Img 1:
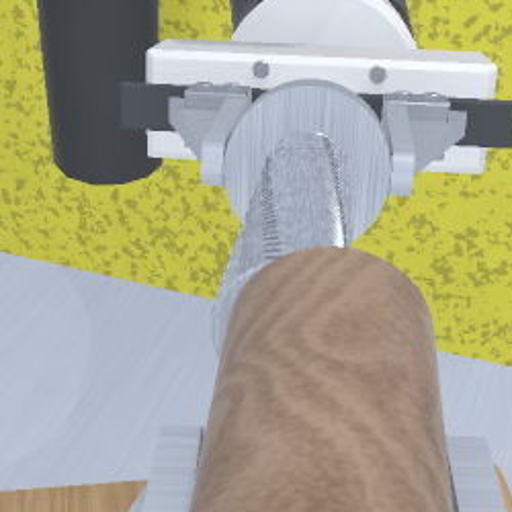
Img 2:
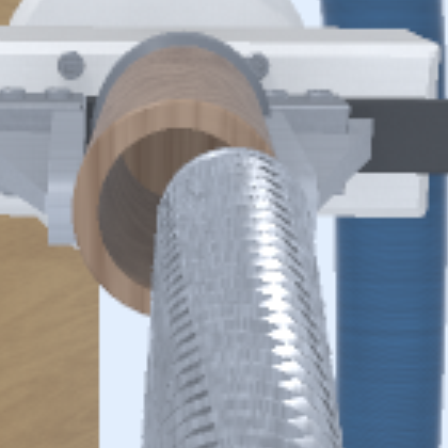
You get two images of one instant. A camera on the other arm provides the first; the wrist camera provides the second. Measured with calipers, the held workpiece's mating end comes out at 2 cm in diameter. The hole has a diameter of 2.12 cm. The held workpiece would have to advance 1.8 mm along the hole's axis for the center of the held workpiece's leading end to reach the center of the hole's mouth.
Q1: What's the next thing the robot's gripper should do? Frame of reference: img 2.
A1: Tilt the held workpiece's back end 11° toward the top of the picture, pivoting on its tip. Move the held workpiece 7 mm to the left. Then guide it straight in.
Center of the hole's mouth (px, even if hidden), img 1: (329, 339)
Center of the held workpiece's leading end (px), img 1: (279, 332)
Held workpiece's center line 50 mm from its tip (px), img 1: (295, 236)
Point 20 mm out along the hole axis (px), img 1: (332, 270)
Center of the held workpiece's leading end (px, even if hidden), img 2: (232, 220)
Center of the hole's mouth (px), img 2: (179, 213)
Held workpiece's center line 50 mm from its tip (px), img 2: (239, 398)
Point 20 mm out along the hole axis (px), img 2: (178, 244)
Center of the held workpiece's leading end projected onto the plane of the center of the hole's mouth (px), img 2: (232, 217)
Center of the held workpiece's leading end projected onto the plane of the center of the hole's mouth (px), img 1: (278, 338)
